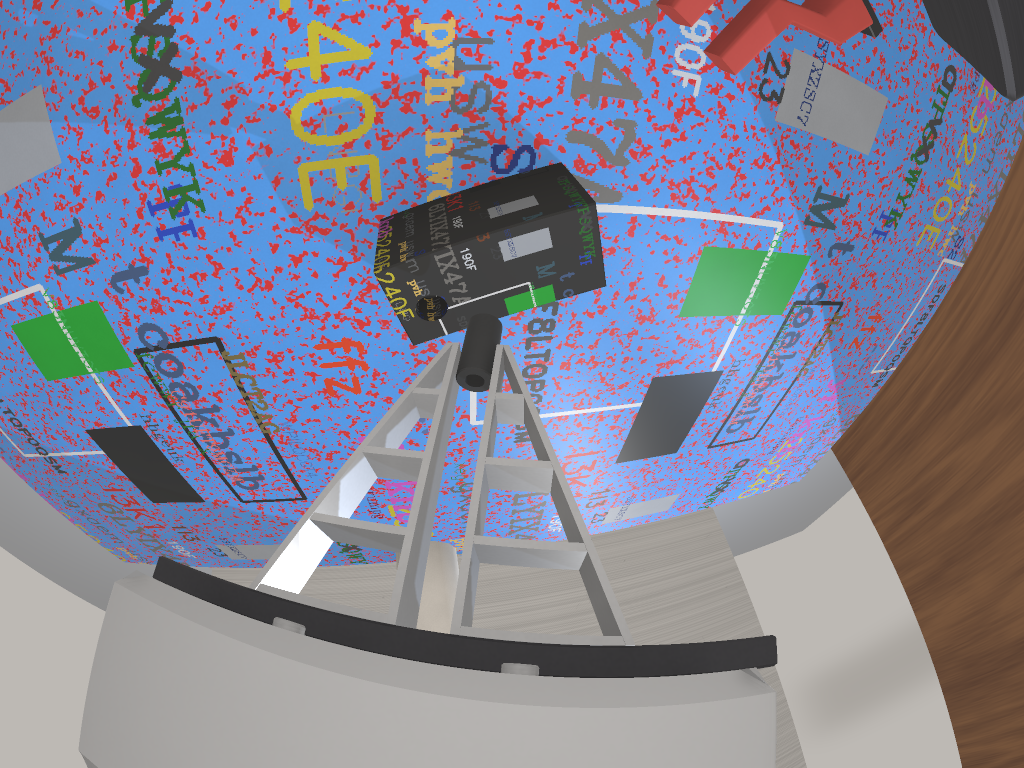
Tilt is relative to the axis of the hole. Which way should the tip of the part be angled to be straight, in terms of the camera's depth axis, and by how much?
Away from the camera, 3°

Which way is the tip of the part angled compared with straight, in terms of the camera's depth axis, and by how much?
Toward the camera, 3°

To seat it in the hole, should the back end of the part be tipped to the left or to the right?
right

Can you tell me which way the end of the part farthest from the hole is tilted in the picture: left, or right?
Left

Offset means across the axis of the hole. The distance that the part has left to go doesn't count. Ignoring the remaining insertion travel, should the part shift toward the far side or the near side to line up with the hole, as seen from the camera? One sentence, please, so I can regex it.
It should shift toward the far side.

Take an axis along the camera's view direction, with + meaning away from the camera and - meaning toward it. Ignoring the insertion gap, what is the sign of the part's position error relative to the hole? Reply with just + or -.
-

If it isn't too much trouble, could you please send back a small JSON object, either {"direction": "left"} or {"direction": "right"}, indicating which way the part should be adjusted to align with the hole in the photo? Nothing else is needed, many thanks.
{"direction": "left"}

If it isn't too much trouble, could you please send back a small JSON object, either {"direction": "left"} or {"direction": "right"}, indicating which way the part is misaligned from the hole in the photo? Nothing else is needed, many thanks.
{"direction": "right"}
